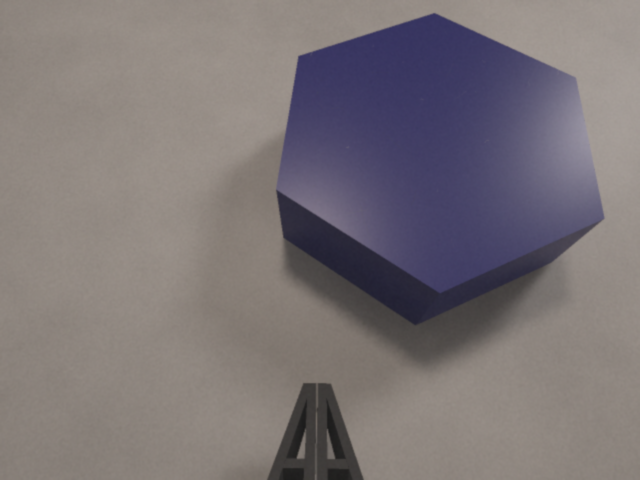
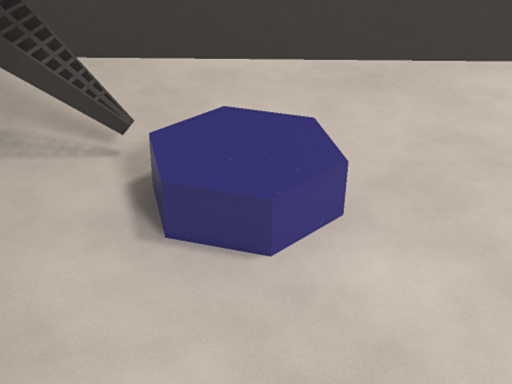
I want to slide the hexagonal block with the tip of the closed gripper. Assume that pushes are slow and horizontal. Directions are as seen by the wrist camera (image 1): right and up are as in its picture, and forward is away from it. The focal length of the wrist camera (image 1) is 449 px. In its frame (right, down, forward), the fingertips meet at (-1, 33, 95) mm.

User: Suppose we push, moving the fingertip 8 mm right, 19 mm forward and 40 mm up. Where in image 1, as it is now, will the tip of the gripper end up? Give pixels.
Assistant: (350, 213)

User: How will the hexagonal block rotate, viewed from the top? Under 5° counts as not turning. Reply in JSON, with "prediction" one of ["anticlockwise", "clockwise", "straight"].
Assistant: {"prediction": "clockwise"}
